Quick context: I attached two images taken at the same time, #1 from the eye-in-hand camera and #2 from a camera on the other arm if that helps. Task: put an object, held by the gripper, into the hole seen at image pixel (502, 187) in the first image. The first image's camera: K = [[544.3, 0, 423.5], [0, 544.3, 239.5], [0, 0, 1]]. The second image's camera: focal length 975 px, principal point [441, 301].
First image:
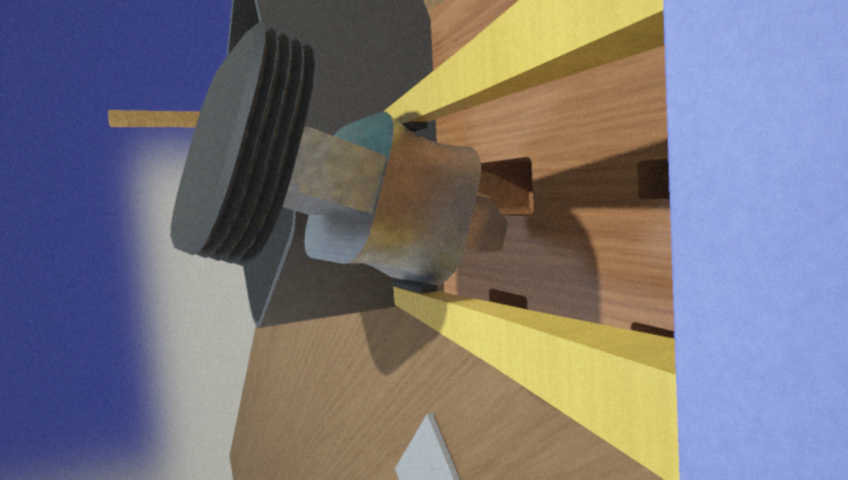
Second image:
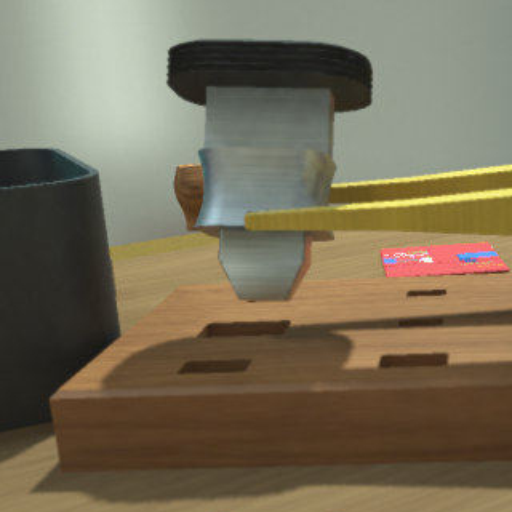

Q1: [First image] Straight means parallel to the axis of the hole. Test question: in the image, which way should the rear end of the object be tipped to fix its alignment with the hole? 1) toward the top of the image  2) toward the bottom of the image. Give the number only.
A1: 2
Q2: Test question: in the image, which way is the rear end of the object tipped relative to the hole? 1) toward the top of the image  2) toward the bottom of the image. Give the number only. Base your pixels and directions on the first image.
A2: 1
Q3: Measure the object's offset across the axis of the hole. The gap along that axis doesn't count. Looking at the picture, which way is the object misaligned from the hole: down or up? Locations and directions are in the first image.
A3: Down
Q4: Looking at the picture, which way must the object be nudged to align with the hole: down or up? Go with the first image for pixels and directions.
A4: Up
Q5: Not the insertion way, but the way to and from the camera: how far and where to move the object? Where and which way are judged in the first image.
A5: 8.8 mm farther from the camera
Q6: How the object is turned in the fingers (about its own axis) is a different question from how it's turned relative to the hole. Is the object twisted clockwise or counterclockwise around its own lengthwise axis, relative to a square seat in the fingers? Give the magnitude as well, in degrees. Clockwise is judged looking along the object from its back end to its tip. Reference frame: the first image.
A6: 1° clockwise
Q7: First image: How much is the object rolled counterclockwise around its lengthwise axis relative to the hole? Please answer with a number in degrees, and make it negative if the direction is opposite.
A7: 1
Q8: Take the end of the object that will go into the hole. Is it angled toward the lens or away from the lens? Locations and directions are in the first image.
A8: Away from the lens
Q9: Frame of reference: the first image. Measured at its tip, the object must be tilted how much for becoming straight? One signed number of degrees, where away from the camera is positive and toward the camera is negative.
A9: -4°
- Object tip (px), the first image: [488, 235]
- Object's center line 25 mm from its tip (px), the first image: [404, 208]
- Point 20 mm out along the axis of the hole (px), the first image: [439, 191]
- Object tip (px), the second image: [264, 300]
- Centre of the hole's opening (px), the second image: [244, 328]
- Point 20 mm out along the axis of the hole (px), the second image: [238, 263]
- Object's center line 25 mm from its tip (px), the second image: [267, 213]
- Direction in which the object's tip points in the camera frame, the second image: [-0.03, 1.00, -0.07]
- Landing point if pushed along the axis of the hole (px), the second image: [267, 339]
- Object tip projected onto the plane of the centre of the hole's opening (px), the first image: [525, 231]
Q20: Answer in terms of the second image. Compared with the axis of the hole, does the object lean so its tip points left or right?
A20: Left
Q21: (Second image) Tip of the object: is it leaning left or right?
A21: Left.
